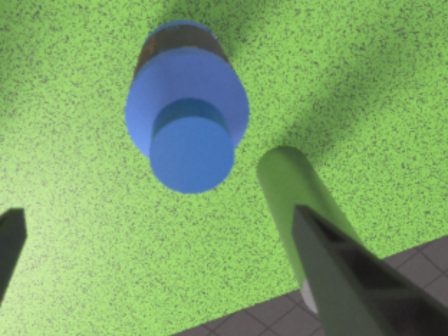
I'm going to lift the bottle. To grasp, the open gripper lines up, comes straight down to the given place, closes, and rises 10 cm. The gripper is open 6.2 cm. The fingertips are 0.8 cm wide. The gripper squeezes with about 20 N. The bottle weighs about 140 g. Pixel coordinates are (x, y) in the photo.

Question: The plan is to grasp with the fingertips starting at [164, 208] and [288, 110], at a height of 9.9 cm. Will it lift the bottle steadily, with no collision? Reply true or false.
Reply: false
